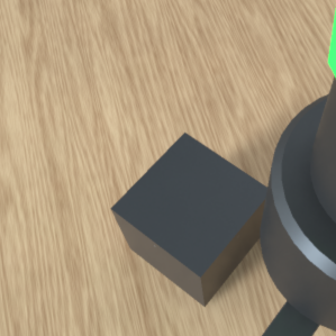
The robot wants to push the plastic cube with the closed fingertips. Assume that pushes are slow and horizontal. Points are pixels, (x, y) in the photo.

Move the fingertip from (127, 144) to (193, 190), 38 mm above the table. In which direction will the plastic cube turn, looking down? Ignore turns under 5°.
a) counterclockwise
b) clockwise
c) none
b

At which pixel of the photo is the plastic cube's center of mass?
(195, 222)

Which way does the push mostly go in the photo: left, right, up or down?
right
